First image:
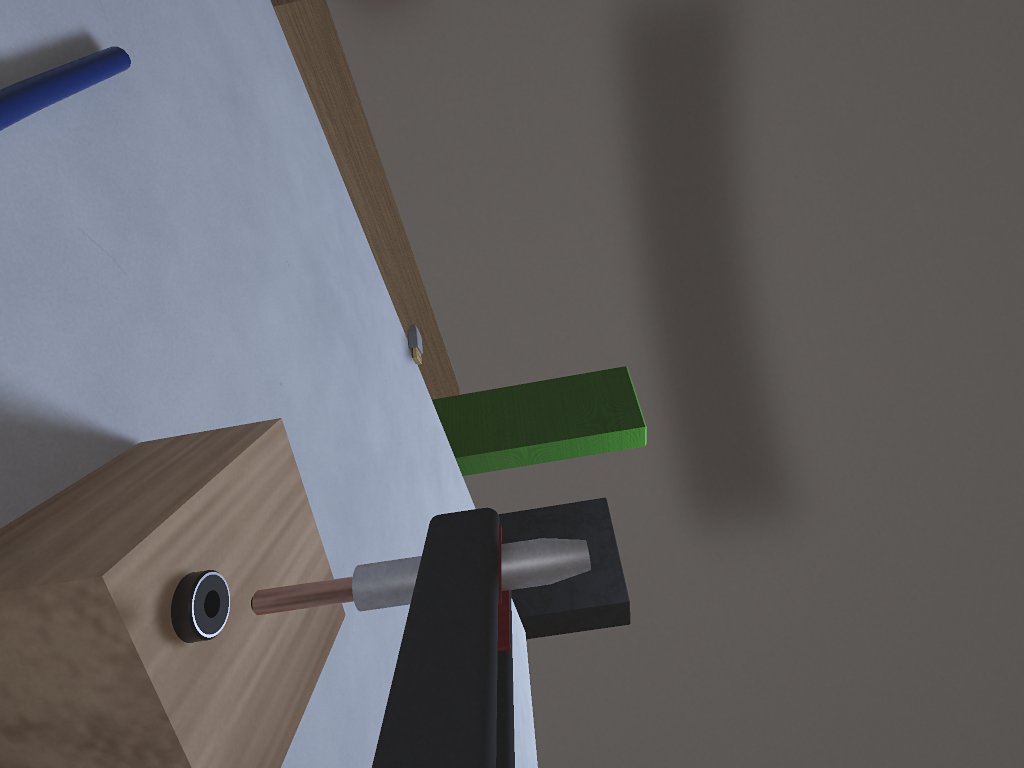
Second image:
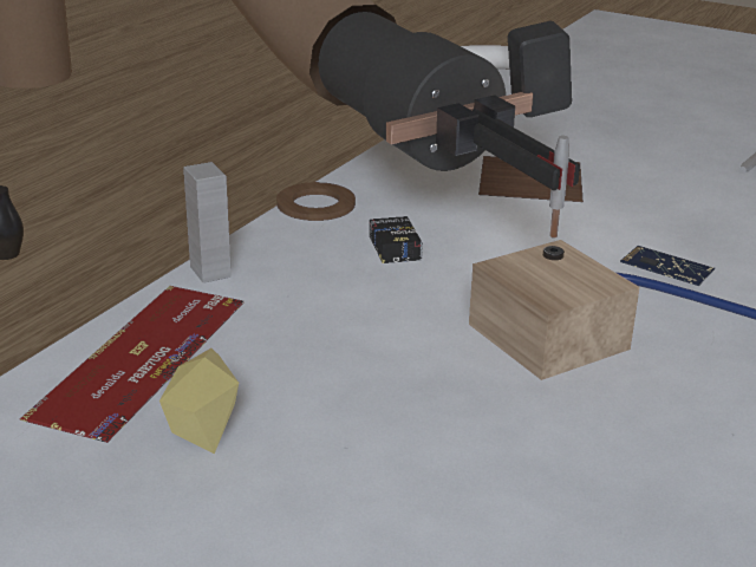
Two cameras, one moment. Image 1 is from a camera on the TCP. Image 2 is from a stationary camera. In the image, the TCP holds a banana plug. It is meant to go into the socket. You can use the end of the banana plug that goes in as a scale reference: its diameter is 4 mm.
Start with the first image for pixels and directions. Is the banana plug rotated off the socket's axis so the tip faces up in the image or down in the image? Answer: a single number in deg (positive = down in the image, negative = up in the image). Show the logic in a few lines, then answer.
Tip at (255, 603)
50 mm back along its center line: (549, 560)
If it were straight, that would be at (548, 558)
The difference has a component of 2.2 px down in the image
At about 6.4 px/mm, that's 2.2 / 6.4 = 0.3 mm
Its rear end leans asin(0.3 / 50) = 0° that way
Answer: 0
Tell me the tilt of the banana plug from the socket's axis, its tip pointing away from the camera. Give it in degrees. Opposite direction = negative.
-2
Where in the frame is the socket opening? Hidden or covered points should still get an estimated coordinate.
(212, 603)
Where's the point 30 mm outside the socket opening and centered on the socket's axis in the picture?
(383, 577)
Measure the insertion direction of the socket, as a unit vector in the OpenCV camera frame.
[-0.98, 0.17, 0.06]
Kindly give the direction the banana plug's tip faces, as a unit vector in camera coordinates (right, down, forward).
[-0.99, 0.15, 0.03]
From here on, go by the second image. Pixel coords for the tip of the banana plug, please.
(553, 236)
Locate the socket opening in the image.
(553, 250)
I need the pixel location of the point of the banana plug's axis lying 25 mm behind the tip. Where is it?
(557, 194)
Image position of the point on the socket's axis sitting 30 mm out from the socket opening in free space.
(559, 198)
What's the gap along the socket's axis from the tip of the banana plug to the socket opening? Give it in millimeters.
7.7 mm
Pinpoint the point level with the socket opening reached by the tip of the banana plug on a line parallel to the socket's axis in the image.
(552, 249)
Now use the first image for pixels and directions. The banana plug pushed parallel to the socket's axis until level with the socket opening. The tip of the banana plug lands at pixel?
(211, 609)
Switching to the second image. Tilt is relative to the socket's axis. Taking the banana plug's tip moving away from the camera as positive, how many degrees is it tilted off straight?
2°
